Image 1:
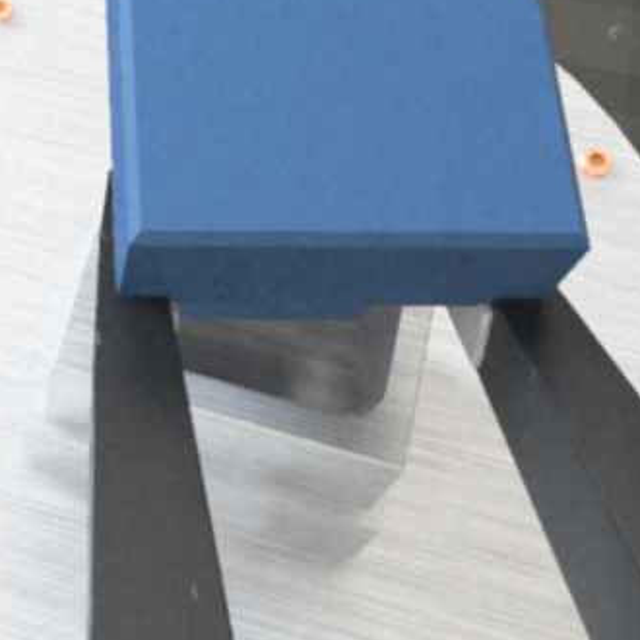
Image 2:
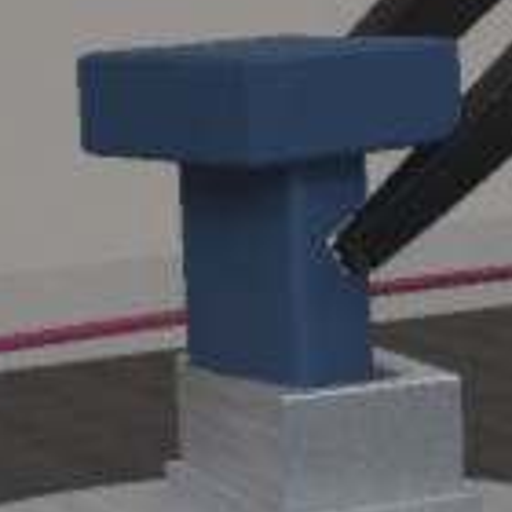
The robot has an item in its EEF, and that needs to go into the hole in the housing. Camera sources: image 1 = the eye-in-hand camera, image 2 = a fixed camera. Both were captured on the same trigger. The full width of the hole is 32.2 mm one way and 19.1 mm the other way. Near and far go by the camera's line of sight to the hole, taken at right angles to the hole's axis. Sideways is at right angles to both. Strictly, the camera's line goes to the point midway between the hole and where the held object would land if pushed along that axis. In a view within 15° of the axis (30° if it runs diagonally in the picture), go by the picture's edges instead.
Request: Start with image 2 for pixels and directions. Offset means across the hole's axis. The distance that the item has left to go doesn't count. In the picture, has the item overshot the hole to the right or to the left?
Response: It has overshot to the left.
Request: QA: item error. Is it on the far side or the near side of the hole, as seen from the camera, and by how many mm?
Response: Near side, 3.5 mm
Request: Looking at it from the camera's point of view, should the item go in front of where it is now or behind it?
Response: behind
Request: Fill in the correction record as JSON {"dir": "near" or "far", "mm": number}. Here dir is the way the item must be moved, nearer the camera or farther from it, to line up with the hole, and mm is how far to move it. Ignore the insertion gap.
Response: {"dir": "far", "mm": 3.5}
